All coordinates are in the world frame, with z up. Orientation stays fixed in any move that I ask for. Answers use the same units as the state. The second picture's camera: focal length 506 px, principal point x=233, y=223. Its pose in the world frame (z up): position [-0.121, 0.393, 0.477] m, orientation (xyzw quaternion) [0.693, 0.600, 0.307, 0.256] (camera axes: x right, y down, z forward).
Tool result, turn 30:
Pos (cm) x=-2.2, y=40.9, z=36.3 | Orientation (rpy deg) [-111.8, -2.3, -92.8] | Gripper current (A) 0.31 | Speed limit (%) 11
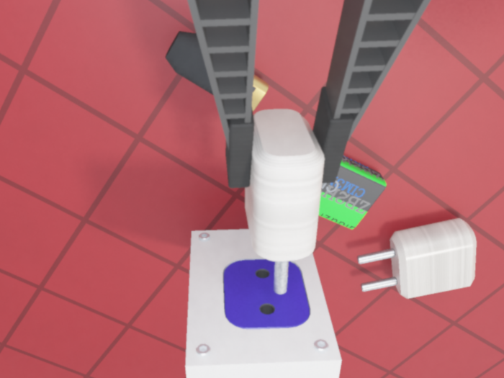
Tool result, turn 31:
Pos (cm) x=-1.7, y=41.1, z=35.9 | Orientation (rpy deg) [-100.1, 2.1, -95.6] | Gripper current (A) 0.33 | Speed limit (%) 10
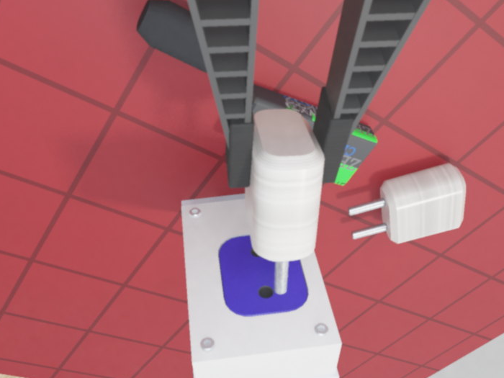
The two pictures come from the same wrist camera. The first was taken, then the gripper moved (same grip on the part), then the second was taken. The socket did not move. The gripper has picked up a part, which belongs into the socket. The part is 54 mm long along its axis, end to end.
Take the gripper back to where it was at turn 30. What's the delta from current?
x=-0.5, y=-0.2, z=0.4
